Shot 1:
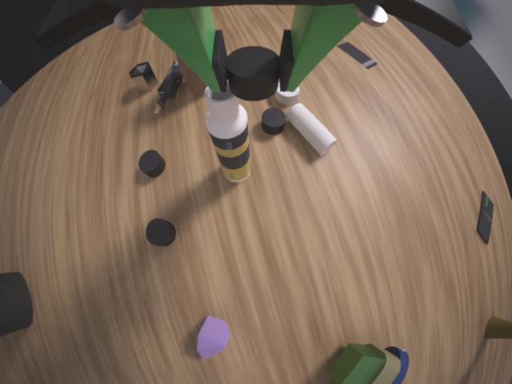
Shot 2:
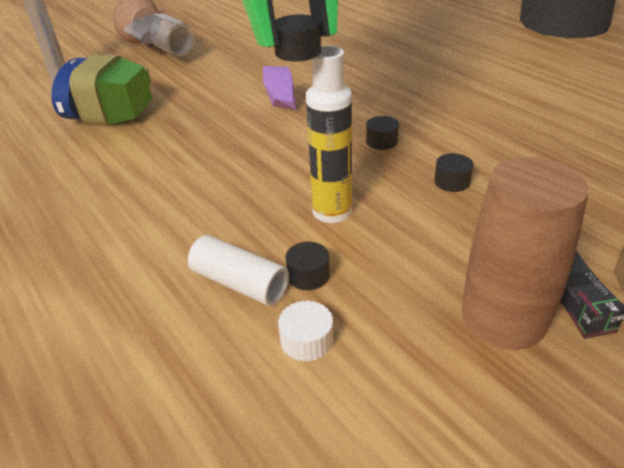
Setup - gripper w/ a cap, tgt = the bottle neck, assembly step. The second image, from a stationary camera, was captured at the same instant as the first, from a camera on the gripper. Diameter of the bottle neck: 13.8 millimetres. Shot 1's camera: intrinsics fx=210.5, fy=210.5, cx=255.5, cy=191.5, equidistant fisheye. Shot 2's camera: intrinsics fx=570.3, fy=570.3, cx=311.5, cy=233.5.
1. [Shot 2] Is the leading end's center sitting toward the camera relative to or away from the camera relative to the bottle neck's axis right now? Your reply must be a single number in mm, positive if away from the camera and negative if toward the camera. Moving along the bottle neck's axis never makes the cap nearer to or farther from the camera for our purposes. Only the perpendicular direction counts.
-5.3
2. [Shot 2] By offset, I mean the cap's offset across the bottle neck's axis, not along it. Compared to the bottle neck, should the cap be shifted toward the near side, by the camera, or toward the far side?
Toward the far side, 5.3 mm.
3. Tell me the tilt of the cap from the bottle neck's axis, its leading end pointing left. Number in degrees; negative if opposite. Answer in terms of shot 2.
0
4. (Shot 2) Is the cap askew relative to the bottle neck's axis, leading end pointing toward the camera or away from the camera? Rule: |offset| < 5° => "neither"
neither
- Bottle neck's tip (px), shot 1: (220, 90)
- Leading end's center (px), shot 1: (253, 84)
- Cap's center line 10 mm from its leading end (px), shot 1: (253, 65)
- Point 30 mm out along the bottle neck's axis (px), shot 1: (208, 28)
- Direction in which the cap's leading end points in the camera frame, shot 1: [0.00, 0.28, 0.96]
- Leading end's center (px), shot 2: (298, 52)
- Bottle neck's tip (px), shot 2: (327, 51)
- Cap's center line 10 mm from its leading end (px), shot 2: (296, 28)
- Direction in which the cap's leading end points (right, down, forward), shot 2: [0.05, 0.77, 0.64]
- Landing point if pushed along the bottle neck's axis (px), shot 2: (298, 58)
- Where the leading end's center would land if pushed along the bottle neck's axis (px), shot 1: (253, 88)
